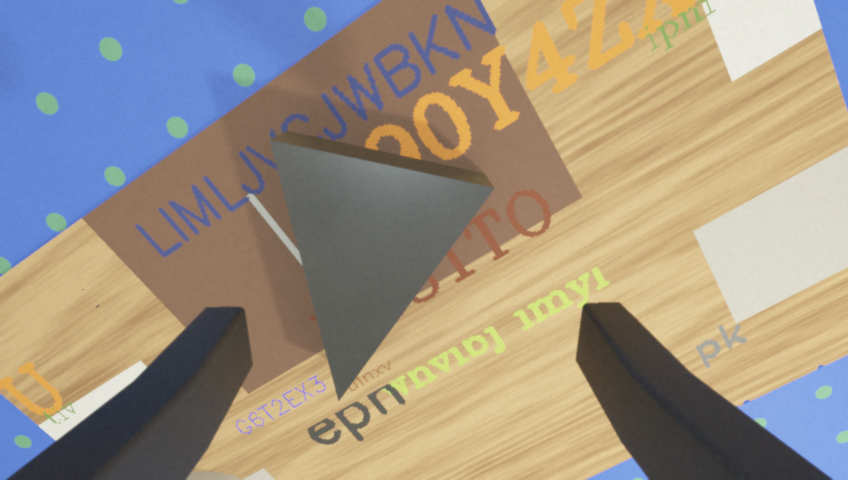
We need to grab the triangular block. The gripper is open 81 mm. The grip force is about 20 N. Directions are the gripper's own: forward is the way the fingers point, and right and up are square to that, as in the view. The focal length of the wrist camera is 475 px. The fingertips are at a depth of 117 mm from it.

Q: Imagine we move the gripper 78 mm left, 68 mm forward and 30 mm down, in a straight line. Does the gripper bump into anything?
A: Yes
